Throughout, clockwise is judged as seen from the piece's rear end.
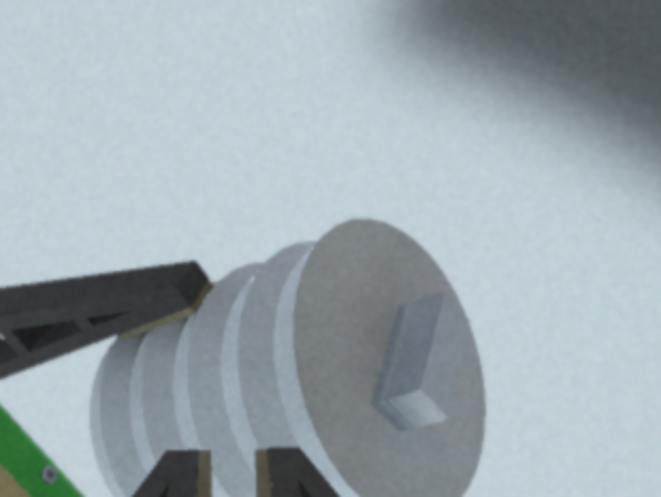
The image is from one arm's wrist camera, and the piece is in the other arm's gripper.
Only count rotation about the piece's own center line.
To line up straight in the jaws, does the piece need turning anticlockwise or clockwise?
anticlockwise
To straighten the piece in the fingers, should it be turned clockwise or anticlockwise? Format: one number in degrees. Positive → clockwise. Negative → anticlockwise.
-11
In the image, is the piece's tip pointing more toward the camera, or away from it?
toward
